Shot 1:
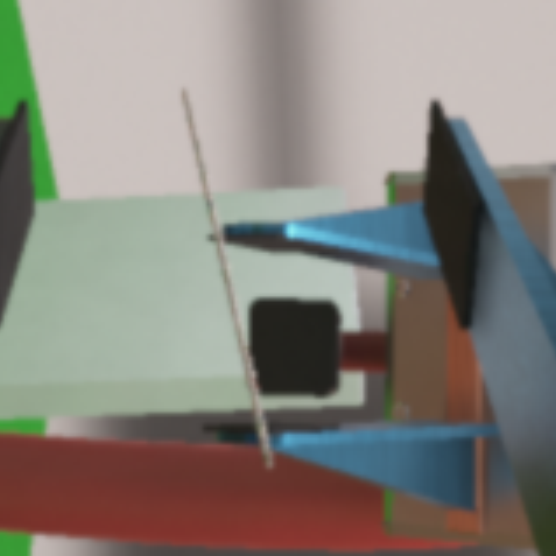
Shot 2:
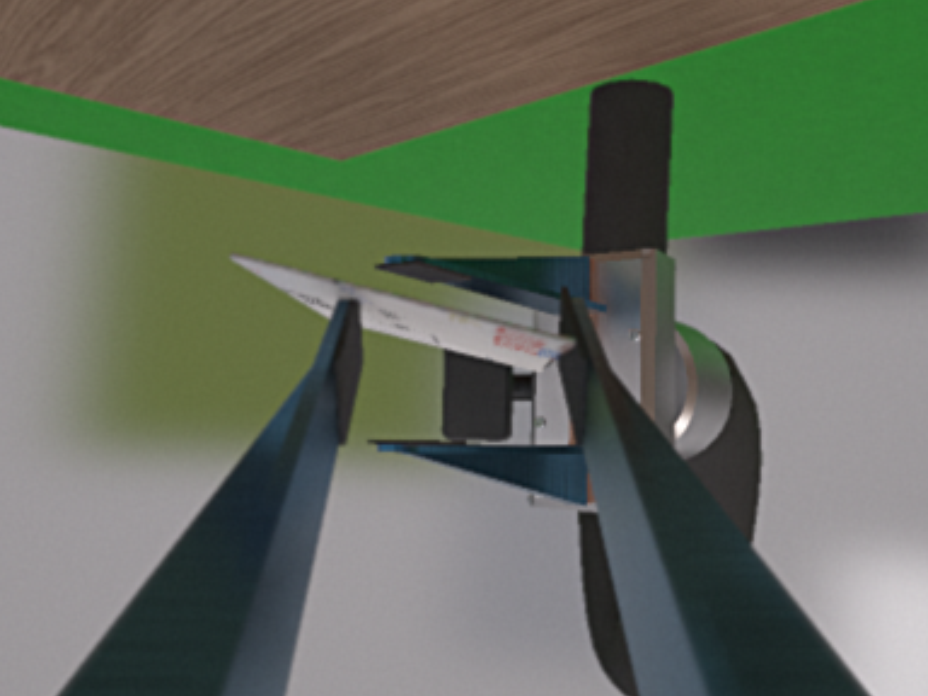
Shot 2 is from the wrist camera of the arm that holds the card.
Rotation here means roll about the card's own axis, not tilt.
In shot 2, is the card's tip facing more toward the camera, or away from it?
Away

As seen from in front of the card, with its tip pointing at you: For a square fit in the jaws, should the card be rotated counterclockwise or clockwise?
Clockwise

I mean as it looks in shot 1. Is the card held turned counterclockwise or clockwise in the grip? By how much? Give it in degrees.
14.5° counterclockwise

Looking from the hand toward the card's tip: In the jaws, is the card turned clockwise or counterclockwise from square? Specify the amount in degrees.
14.5° clockwise

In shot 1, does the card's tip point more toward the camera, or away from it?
Toward

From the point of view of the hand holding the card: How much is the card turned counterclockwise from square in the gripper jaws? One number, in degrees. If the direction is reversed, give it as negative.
-14.5
